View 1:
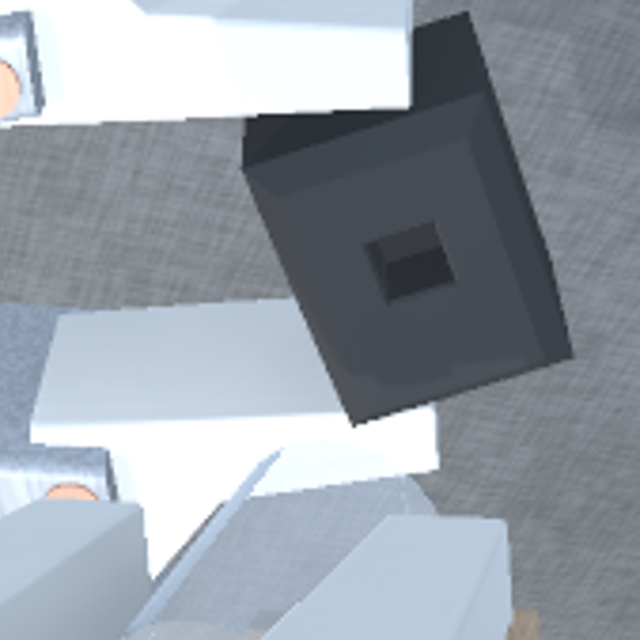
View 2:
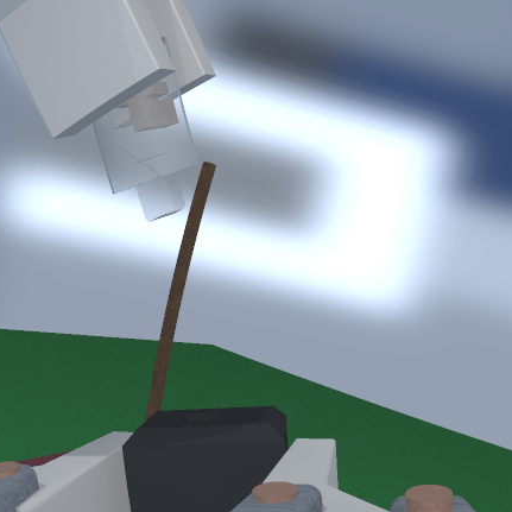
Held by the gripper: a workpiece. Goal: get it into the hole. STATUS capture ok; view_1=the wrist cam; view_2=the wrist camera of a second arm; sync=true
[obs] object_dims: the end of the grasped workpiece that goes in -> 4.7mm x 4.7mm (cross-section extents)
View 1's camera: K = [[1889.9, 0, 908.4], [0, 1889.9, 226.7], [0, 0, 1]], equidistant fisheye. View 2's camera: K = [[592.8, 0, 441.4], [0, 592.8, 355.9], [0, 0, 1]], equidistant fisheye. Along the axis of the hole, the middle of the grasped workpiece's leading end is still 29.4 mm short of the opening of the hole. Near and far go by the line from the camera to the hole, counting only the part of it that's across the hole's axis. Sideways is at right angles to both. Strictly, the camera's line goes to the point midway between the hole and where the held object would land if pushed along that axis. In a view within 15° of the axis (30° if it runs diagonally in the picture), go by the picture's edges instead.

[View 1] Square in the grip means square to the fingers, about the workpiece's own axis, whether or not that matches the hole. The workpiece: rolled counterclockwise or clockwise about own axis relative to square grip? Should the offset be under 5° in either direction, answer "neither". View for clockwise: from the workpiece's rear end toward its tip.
neither
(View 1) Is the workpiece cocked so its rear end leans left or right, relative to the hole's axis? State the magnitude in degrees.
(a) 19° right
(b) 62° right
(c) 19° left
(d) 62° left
c
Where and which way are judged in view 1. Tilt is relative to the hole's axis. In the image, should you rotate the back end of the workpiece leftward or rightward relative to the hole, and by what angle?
Rightward, 19°
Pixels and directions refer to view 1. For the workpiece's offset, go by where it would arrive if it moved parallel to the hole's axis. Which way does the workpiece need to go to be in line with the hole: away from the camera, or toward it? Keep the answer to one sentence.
It needs to go away from the camera.
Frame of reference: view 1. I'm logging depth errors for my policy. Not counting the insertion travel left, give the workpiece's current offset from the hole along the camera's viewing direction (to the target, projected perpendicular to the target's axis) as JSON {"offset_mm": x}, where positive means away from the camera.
{"offset_mm": -2}
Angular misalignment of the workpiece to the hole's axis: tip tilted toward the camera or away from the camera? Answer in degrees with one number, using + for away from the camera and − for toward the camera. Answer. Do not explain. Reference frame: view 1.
+11
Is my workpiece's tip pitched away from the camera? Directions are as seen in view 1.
Yes.
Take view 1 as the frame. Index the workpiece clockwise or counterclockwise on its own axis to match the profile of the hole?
Counterclockwise
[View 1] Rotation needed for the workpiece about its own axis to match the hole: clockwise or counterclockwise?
Counterclockwise
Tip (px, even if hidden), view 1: (370, 505)
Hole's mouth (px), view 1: (411, 263)
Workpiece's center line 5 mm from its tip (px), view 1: (343, 547)
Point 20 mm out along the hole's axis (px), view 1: (430, 432)
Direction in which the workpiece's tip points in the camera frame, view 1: [0.04, -0.32, 0.95]
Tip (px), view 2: (166, 214)
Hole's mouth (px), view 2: (199, 416)
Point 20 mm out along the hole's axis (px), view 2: (192, 280)
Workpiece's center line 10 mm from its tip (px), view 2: (147, 148)
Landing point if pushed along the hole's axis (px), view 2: (174, 422)
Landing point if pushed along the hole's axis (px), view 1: (352, 240)
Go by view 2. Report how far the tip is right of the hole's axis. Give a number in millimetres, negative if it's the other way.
-4
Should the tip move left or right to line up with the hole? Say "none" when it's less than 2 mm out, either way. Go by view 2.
Right
